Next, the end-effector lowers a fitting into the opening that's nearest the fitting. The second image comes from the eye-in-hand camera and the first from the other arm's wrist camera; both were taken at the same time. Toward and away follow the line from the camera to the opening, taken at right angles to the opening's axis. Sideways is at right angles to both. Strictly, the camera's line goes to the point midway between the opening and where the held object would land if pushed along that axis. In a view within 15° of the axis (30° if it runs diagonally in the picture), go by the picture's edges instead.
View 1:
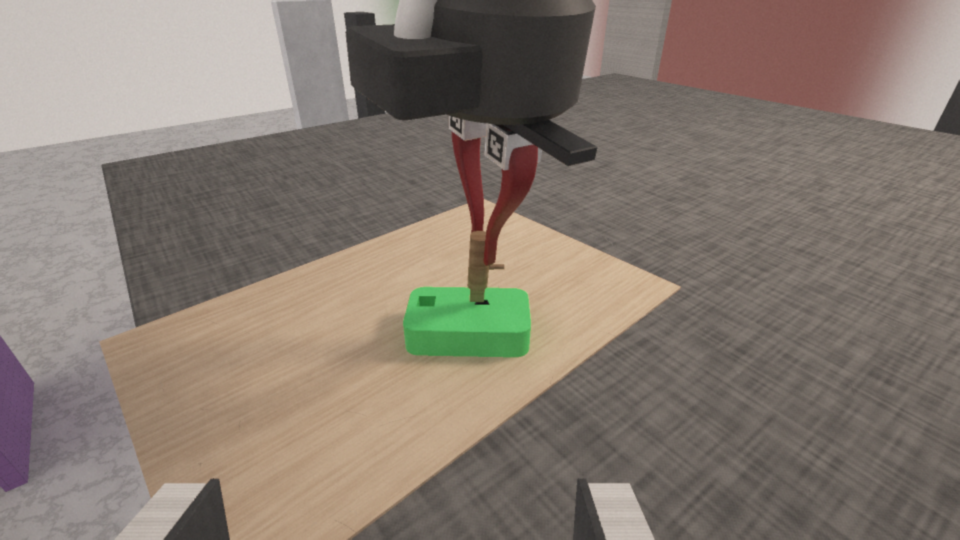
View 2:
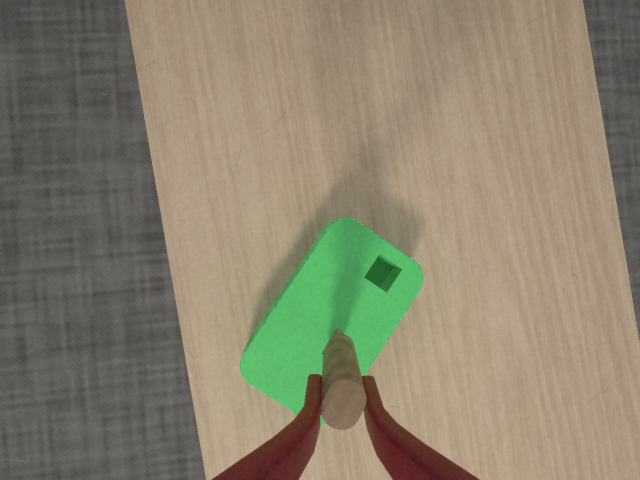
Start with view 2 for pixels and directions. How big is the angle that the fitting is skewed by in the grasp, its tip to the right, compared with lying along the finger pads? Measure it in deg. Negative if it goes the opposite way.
0
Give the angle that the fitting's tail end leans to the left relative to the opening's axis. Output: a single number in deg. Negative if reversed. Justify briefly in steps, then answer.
Tip at (337, 340)
30 mm back along its center line: (340, 374)
If it were straight, that would be at (352, 373)
The difference has a component of 11.0 px to the left
At about 3.42 px/mm, that's 11.0 / 3.42 = 3.2 mm
Its tail end leans asin(3.2 / 30) = 6° that way, so its tip points to the right
Answer: 6
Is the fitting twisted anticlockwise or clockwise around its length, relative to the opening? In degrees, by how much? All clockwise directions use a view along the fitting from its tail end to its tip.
8° anticlockwise
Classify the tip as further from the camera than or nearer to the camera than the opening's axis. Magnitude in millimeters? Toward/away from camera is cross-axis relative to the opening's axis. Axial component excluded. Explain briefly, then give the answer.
View 2: tip at (337, 340), opening at (334, 347)
View 1: tip at (476, 299), opening at (482, 302)
Let g be the gap along the axis, d the offset away from view 2's camera, and s the offset to the right in view 2
s ≈ 2.2 mm
In view 2 it looks -1.9 mm out along the axis: 0.35 g + 0.94 d - 0.02 s = -1.9
In view 1 it looks 1.9 mm out along the axis: 0.81 g + 0.49 d + 0.34 s = 1.9
Solving: g = 3.4 mm, d = -3.2 mm
Answer: 3.2 mm nearer
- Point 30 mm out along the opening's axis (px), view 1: (482, 261)
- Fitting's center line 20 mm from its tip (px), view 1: (478, 273)
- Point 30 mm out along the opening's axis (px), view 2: (347, 381)
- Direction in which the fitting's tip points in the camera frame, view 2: [0.03, 0.01, 1.00]
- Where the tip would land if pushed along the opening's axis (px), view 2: (336, 337)
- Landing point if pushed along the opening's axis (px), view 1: (476, 303)
